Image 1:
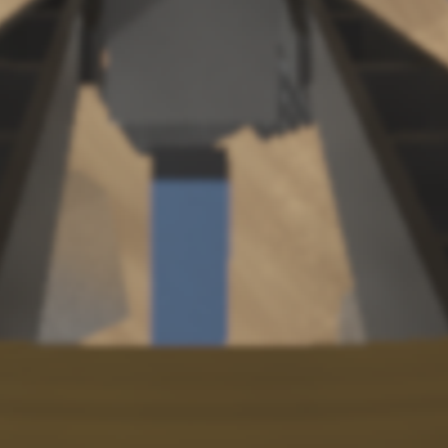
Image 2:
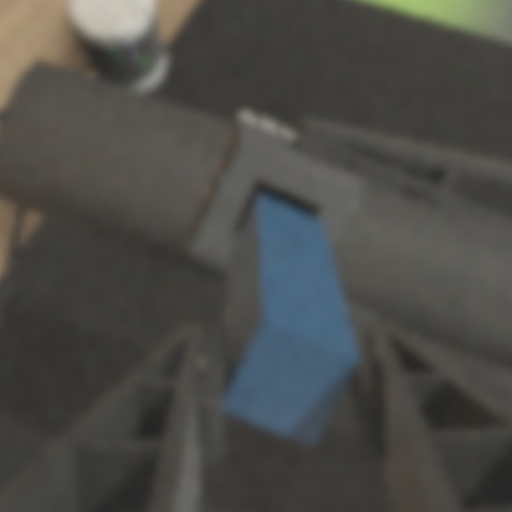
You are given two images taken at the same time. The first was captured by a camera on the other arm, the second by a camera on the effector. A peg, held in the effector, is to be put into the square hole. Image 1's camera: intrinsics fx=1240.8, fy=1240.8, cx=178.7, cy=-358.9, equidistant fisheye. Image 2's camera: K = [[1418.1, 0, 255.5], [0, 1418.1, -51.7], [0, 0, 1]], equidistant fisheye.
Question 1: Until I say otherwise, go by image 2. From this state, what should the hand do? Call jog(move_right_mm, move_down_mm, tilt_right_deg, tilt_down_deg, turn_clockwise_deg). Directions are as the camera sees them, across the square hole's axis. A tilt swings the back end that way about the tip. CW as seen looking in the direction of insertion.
jog(0.0, 0.0, 0, 0, 0)

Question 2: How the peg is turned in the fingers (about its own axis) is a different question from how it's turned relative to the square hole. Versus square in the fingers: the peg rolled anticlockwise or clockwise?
Clockwise
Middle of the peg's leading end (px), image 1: (190, 162)
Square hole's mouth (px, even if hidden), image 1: (191, 88)
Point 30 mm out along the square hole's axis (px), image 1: (188, 248)
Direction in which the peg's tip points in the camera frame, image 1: [0.01, -1.00, -0.08]
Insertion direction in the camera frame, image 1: [0.01, -1.00, -0.09]
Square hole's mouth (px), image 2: (274, 224)
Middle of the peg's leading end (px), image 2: (276, 239)
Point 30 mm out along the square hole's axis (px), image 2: (277, 261)
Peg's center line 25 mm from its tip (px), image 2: (279, 274)
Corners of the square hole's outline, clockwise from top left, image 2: (256, 178), (322, 206), (292, 269), (227, 241)
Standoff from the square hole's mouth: 13.4 mm
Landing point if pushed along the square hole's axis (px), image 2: (274, 224)
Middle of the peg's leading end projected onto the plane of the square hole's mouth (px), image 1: (191, 88)

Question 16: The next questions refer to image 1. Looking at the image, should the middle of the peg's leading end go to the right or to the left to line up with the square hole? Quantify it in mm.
0.0 mm
